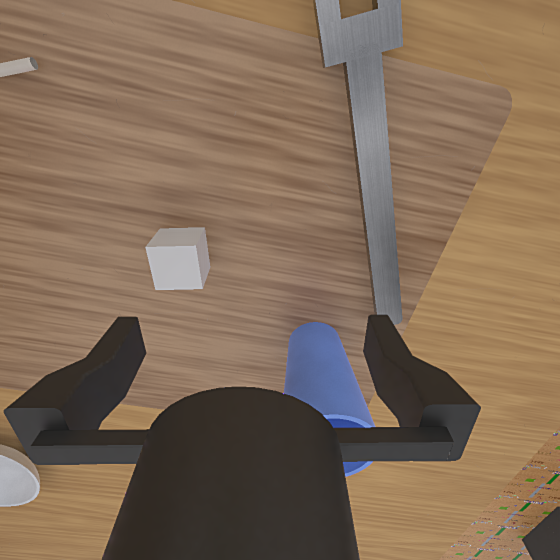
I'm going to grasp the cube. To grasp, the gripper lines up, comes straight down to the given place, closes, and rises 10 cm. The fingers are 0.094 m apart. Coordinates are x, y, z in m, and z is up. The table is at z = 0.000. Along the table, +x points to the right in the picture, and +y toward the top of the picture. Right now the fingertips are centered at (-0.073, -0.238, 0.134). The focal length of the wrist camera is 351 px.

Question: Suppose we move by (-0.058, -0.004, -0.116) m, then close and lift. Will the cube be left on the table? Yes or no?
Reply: No
